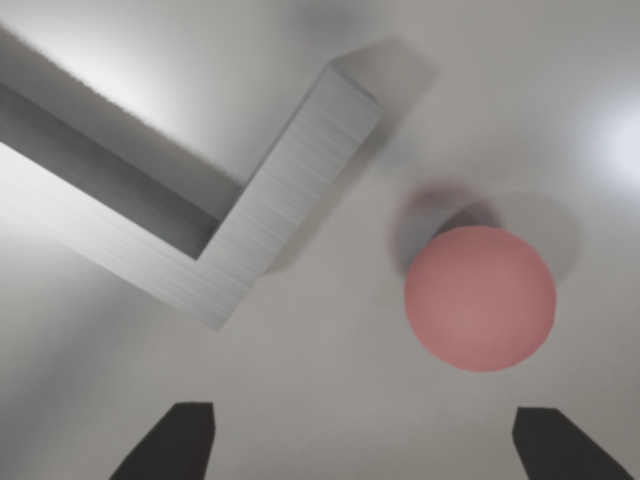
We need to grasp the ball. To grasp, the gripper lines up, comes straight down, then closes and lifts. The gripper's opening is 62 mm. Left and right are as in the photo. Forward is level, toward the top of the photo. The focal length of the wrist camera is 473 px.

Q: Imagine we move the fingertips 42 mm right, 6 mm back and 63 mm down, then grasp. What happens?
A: It's held firmly, and lifts cleanly.

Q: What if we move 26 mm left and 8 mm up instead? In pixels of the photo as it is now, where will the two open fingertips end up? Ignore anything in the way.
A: [71, 444] and [393, 449]

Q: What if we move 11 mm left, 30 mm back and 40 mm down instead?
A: [214, 392] and [414, 395]
